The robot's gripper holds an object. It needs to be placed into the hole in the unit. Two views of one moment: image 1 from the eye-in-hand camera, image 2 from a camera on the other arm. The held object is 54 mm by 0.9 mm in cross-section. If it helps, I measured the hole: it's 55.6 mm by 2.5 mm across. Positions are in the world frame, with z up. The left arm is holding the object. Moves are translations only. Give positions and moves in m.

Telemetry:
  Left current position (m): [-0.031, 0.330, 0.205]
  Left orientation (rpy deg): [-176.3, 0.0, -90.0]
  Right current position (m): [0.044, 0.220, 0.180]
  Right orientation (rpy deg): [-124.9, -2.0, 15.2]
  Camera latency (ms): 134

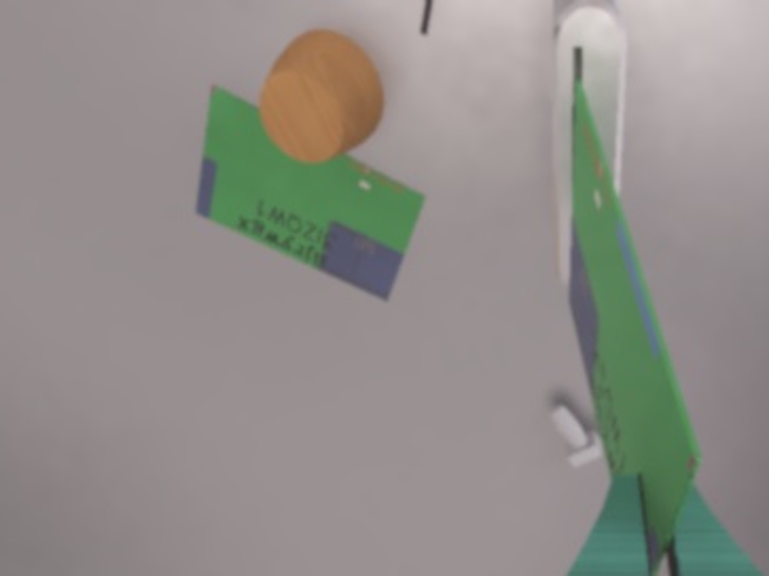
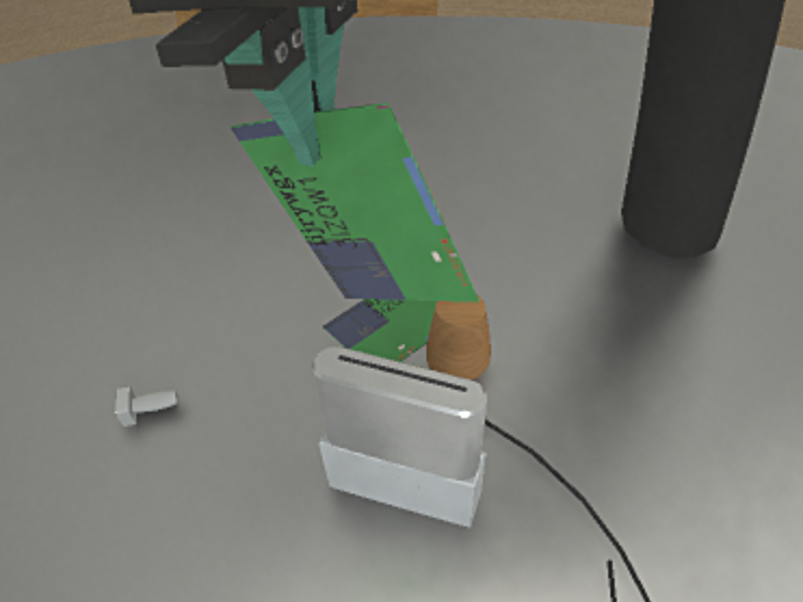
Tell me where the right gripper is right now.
[0.044, 0.220, 0.180]
